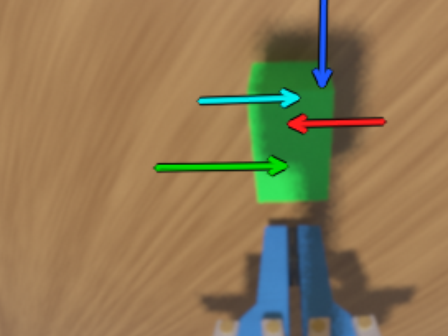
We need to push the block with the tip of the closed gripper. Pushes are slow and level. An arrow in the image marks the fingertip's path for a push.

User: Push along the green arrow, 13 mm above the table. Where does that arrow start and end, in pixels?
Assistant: From (157, 167) to (284, 165)

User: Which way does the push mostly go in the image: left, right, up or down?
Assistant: right

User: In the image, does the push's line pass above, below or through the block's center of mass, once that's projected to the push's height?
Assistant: Below it

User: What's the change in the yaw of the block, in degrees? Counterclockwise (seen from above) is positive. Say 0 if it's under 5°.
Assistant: 22
